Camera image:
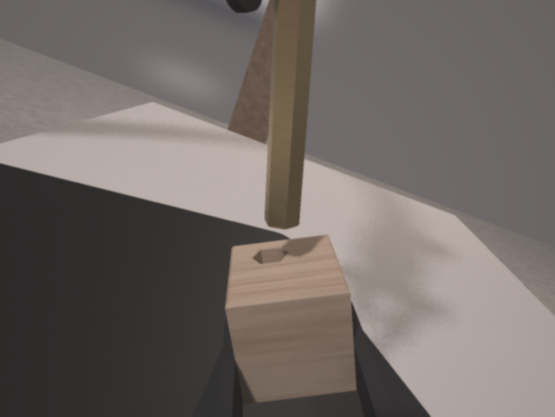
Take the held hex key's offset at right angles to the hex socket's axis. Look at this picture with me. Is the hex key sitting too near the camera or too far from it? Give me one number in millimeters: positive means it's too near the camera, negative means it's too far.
+7.2 mm
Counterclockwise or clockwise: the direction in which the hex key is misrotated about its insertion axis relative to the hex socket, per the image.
clockwise
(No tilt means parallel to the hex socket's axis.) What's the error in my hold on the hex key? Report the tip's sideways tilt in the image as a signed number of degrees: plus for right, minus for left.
-10.0°
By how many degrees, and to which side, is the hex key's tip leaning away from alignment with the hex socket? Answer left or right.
10.0 degrees, left
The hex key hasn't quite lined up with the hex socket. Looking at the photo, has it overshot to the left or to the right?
It has overshot to the right.
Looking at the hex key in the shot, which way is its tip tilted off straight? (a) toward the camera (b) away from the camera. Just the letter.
a
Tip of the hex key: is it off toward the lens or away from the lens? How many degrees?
Toward the lens, 3.2°
